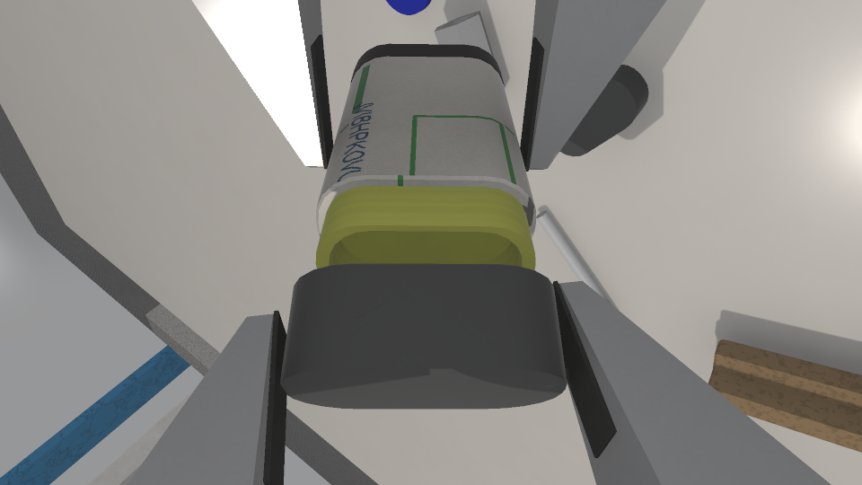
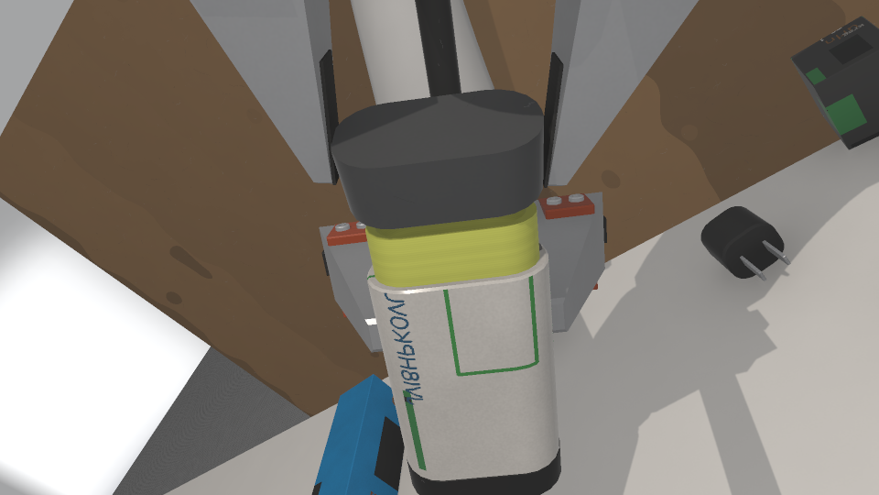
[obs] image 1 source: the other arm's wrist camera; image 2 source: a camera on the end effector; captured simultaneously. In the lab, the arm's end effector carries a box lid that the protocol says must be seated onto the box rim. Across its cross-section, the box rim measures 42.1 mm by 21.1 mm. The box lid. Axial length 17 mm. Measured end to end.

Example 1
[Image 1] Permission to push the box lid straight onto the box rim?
No. Tilt the box lid's tail end 19.5 deg toward the camera, pivoting on its leading end. Then push it straight on.

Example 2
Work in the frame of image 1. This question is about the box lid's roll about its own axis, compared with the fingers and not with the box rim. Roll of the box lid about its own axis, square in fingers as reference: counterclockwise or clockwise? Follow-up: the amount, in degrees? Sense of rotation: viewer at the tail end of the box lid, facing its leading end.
Counterclockwise, 2.2 deg
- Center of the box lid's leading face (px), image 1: (424, 295)
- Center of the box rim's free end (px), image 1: (425, 268)
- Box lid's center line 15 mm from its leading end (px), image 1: (424, 377)
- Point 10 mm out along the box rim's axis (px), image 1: (425, 307)
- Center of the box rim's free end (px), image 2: (449, 216)
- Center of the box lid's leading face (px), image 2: (445, 188)
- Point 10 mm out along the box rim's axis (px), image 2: (444, 177)
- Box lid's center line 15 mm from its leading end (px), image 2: (436, 135)
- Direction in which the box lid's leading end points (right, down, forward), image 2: [0.13, 0.70, 0.70]
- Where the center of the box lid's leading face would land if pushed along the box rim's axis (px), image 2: (448, 216)
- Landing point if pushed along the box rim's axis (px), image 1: (424, 268)
